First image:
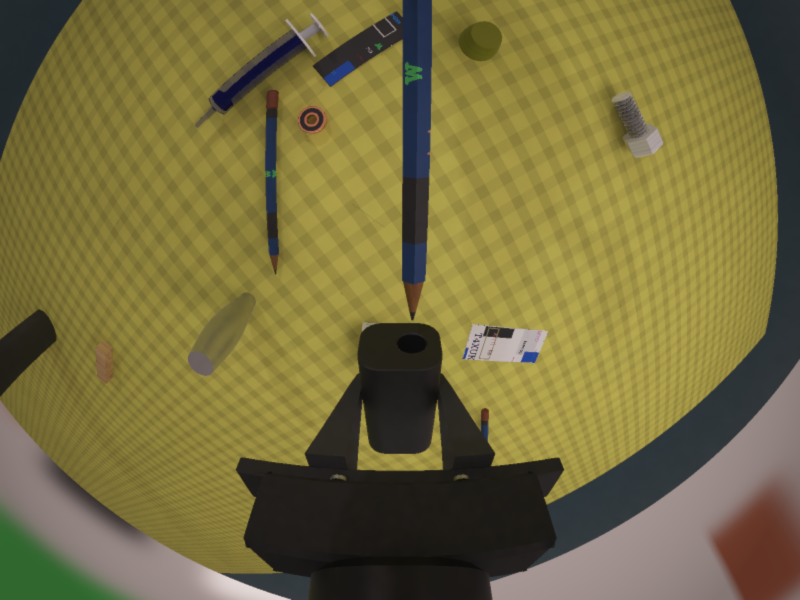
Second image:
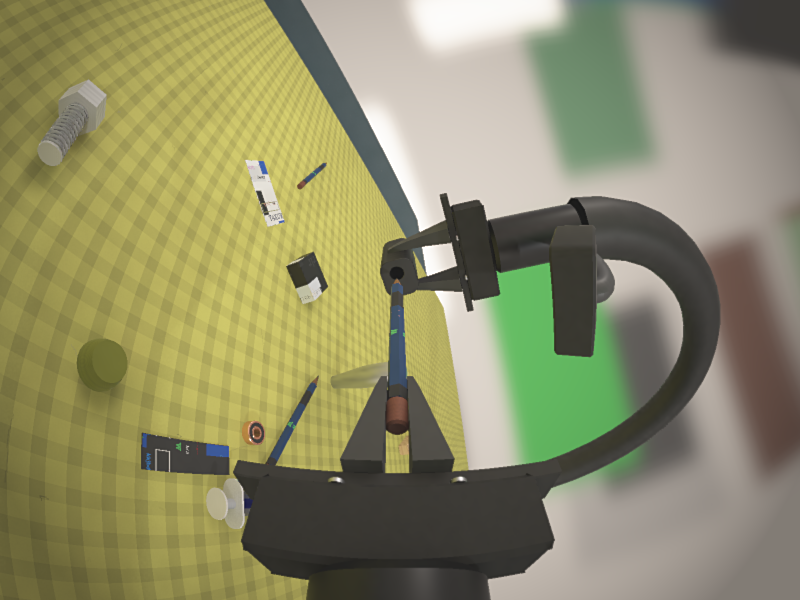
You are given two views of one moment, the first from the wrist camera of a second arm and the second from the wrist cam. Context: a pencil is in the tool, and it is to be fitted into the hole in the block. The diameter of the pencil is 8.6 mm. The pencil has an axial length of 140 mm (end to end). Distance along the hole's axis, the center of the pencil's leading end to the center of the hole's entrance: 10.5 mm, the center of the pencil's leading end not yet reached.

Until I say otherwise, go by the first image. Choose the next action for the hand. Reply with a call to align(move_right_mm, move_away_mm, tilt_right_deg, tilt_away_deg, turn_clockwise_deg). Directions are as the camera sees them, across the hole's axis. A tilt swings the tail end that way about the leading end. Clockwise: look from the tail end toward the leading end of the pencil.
align(0.0, 0.0, 0, 0, 0)
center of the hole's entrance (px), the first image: (411, 342)
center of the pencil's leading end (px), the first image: (412, 319)
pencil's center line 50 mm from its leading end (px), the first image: (415, 175)
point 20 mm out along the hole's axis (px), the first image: (413, 297)
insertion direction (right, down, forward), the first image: [0.00, 0.84, 0.55]
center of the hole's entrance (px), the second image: (396, 273)
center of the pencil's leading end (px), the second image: (396, 278)
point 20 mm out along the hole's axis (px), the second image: (396, 283)
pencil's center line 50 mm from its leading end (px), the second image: (396, 311)
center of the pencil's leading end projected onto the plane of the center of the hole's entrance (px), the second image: (396, 273)
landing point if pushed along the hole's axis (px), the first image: (411, 342)
